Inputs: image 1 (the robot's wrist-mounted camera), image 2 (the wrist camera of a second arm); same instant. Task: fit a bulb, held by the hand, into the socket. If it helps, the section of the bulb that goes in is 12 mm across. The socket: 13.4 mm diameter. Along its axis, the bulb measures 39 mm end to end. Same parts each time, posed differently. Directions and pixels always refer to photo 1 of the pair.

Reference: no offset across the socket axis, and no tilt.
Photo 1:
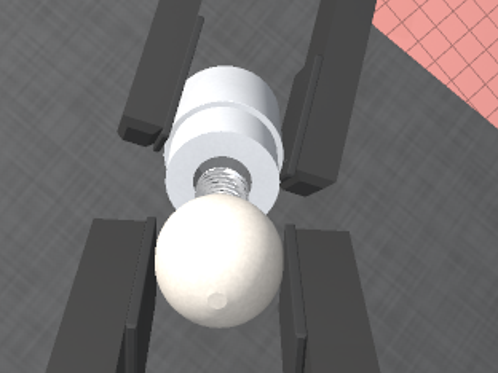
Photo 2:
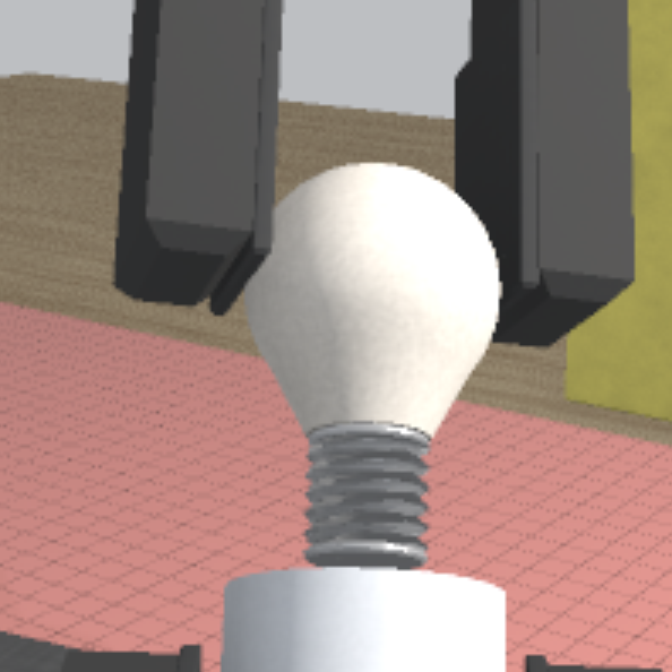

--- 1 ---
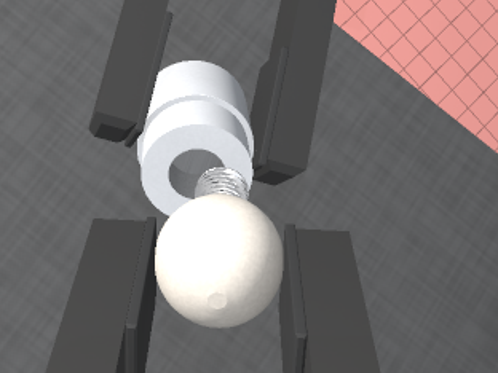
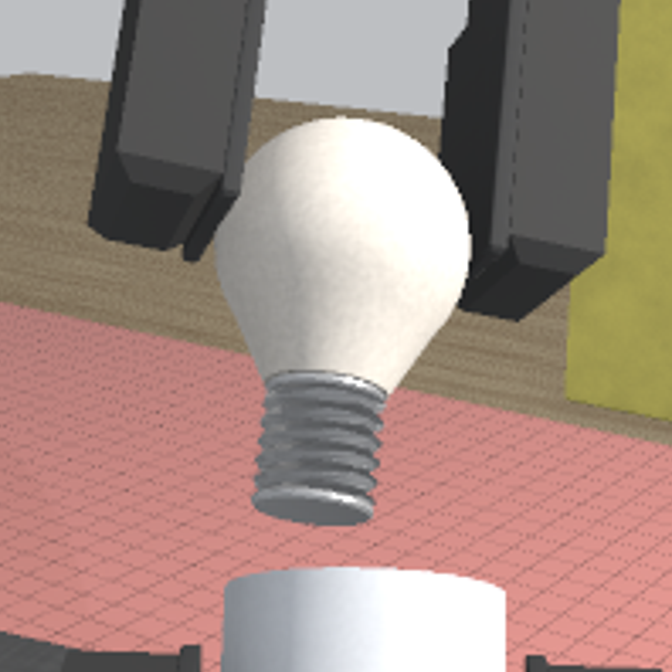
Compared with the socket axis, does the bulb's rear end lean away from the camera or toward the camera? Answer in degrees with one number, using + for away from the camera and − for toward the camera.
-1
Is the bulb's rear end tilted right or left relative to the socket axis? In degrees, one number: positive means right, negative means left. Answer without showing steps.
-4
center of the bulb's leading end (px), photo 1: [222, 188]
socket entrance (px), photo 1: [197, 174]
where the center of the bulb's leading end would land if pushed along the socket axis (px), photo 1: [220, 173]
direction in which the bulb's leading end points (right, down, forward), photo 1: [0.05, -0.36, 0.93]

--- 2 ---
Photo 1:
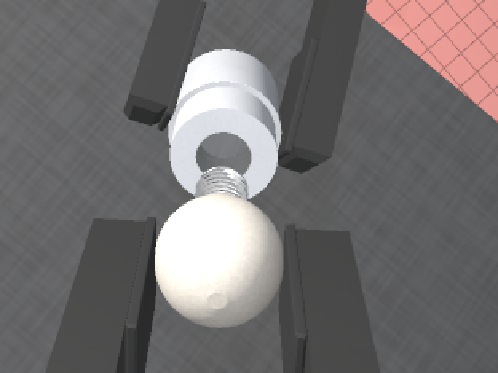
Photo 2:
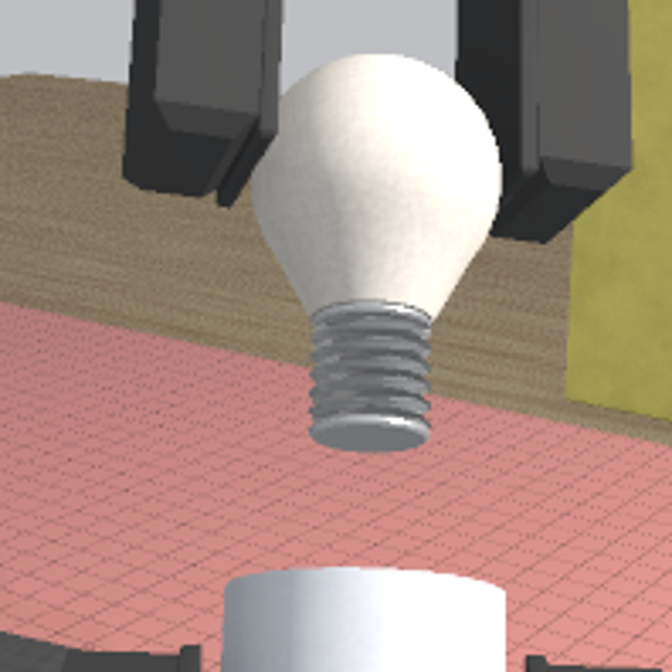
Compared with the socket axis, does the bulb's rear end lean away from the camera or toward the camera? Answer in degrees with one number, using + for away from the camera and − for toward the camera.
0
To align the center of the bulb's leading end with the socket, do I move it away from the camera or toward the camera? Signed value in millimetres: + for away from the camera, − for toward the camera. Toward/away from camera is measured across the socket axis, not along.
0
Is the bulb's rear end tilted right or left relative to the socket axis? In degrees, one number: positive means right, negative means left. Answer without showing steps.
0
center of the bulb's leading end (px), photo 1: [222, 188]
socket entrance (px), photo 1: [223, 157]
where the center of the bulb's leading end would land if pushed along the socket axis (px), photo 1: [223, 157]
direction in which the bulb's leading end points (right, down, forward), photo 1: [0.05, -0.37, 0.93]

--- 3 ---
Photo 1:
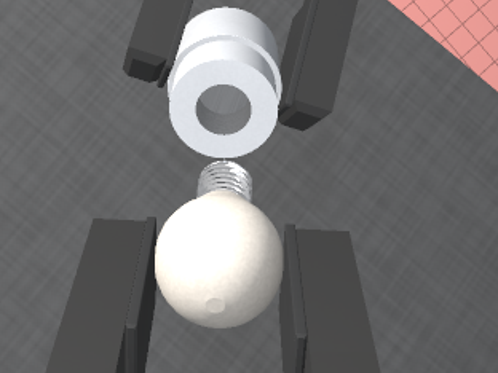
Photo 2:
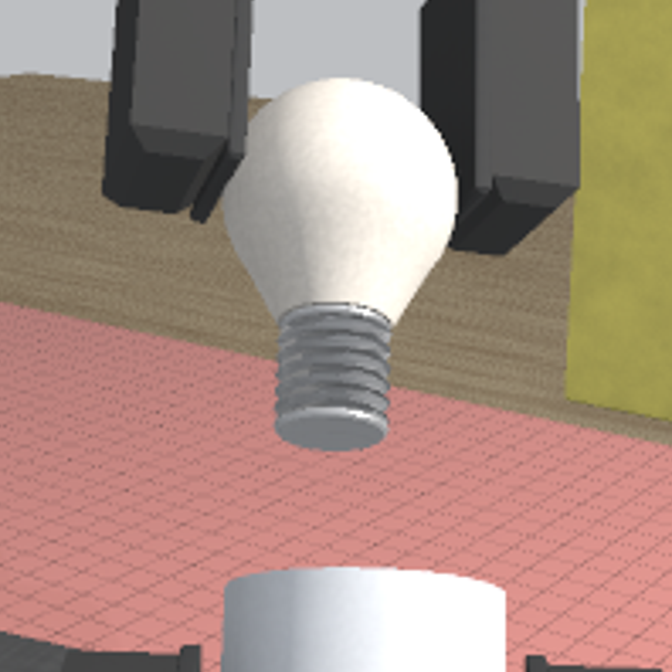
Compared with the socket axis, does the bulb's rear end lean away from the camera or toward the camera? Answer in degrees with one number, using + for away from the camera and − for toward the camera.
4
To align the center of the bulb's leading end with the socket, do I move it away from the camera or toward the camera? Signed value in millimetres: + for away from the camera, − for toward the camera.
-10
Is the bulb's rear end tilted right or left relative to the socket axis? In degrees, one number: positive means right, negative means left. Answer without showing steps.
-1
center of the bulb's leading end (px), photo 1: [225, 181]
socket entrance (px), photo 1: [223, 109]
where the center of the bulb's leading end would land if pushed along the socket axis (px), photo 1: [226, 145]
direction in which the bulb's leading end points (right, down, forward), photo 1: [0.08, -0.43, 0.90]

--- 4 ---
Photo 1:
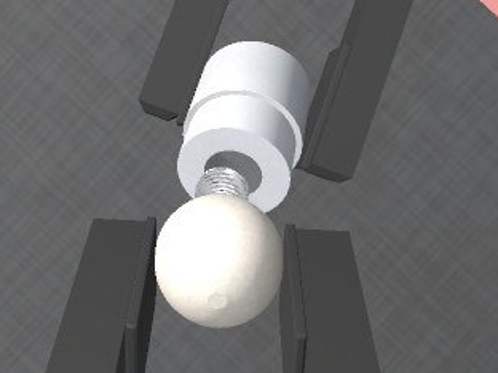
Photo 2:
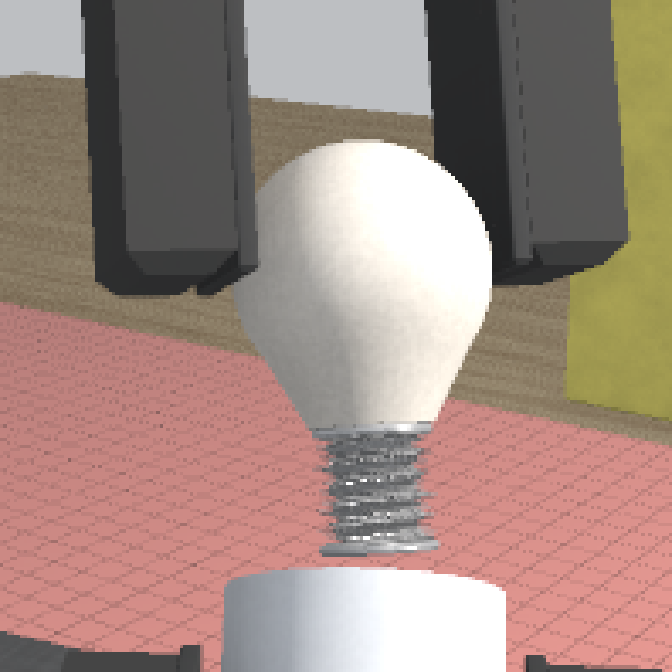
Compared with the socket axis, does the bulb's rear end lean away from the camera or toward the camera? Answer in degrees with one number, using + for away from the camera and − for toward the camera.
-12
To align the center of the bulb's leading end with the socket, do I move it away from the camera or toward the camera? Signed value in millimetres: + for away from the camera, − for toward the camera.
-2
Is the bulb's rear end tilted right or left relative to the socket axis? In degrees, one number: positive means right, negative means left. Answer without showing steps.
6
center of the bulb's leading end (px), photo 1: [222, 188]
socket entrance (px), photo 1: [232, 173]
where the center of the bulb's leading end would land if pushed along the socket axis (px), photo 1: [225, 177]
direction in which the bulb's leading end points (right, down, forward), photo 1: [0.05, -0.36, 0.93]

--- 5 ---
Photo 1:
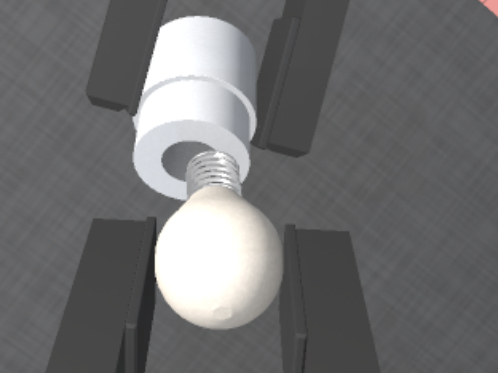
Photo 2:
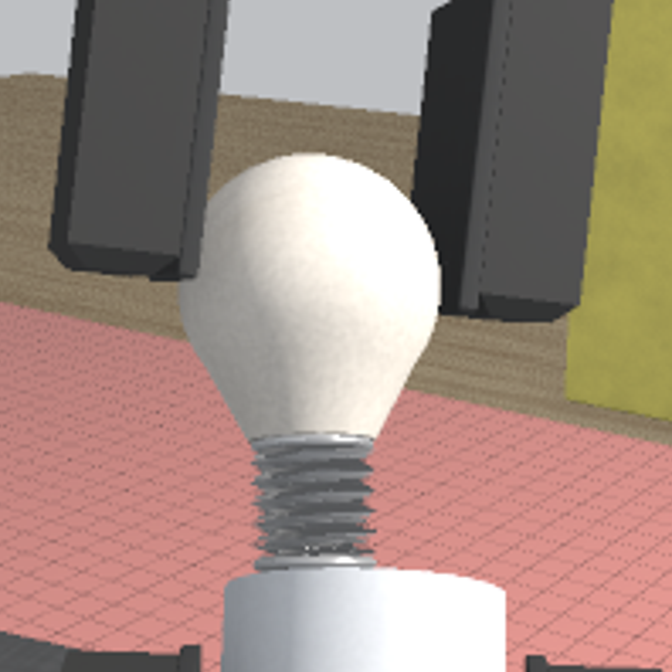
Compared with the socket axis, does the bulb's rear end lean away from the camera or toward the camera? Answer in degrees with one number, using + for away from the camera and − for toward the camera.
-6
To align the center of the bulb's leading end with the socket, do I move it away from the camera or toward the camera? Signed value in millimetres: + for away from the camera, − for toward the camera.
0
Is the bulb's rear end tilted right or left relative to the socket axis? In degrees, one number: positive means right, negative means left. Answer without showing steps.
5
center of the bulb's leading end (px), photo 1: [212, 169]
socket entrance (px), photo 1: [191, 162]
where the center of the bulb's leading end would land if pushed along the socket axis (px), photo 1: [212, 163]
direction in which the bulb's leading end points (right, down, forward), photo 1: [-0.03, -0.55, 0.84]
